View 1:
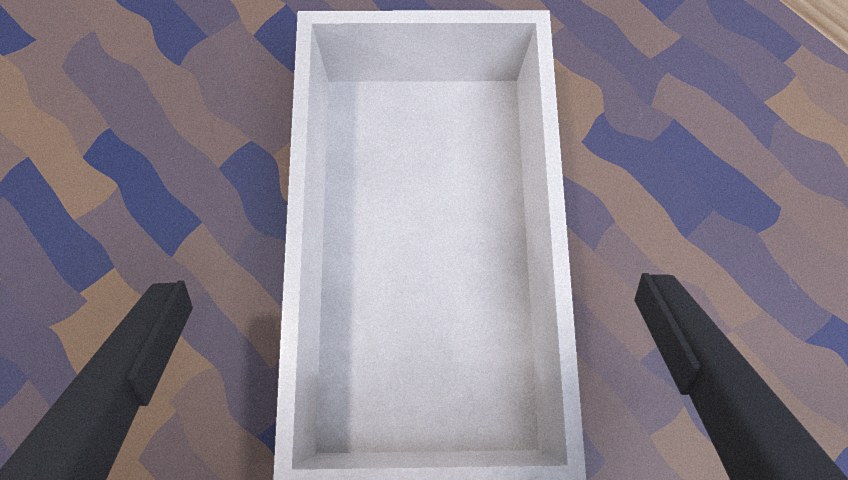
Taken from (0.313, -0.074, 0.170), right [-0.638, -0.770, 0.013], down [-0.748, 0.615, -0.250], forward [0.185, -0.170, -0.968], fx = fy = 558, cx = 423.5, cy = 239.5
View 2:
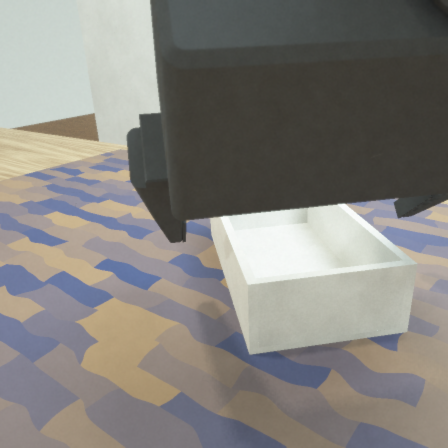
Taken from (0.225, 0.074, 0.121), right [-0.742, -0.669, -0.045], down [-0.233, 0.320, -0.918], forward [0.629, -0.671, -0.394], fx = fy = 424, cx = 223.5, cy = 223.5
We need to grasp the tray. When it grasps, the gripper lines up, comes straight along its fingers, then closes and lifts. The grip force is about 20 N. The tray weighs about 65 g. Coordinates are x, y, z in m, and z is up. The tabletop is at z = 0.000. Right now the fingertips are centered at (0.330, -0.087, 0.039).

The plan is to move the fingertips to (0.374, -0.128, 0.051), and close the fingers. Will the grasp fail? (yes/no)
yes

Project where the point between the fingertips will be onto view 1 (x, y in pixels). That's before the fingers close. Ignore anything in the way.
(427, 39)

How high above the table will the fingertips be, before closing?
0.051 m

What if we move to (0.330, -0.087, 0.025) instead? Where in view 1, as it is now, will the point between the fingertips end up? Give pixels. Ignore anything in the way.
(415, 298)

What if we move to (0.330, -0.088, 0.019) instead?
(416, 300)

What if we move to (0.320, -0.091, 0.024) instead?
(452, 321)

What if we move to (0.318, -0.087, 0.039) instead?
(447, 329)
